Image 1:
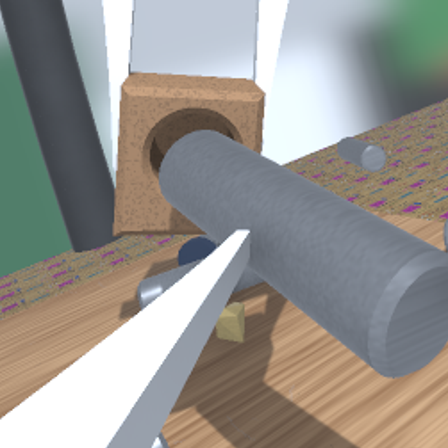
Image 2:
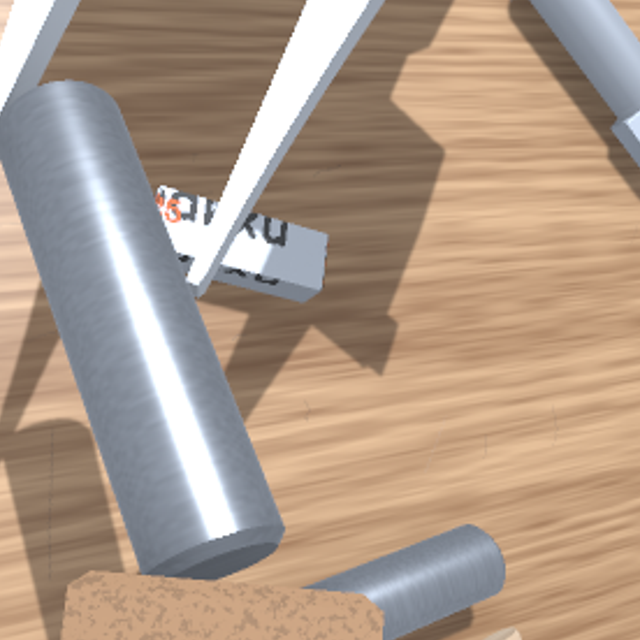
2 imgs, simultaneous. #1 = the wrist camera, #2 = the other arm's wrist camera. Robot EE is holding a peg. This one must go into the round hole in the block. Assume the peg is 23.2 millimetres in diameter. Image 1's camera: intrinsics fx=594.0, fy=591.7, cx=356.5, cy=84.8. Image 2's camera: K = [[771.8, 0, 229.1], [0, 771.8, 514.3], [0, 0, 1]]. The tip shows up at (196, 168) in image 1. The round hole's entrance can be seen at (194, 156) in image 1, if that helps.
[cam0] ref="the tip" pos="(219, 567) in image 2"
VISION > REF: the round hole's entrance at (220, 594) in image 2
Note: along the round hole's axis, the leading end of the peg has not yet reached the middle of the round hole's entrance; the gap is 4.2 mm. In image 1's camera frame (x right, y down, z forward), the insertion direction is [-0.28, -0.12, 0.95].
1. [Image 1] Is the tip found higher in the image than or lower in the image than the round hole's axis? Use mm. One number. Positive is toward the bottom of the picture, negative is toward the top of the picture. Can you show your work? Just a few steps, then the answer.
Tip at (196, 168), round hole at (194, 156)
Gap along the axis ≈ 4.2 mm
Pushed straight in, it lands at (195, 164)
Its miss has a component of 8.3 px toward the bottom of the picture
Scale that way ≈ 3.43 px/mm
Offset = 8.3 / 3.43 = 2.4 mm
Answer: 2.4
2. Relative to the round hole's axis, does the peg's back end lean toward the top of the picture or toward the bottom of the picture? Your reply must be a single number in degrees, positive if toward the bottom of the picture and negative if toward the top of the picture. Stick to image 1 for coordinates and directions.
6
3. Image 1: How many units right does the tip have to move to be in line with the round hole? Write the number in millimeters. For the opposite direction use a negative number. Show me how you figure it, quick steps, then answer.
Tip at (196, 168), round hole at (194, 156)
Gap along the axis ≈ 4.2 mm
Pushed straight in, it lands at (195, 164)
Its miss has a component of 1.2 px right
Scale that way ≈ 3.67 px/mm
Offset = 1.2 / 3.67 = 0.3 mm
Answer: -0.3
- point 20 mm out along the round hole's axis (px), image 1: (196, 175)
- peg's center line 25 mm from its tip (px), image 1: (242, 198)
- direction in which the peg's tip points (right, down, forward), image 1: [-0.65, -0.20, 0.73]
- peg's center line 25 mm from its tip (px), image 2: (166, 424)
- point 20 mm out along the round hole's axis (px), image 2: (232, 464)
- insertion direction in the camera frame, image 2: [-0.08, 0.98, -0.20]
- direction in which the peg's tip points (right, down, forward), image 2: [0.34, 0.91, -0.24]
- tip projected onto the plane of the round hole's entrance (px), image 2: (217, 595)
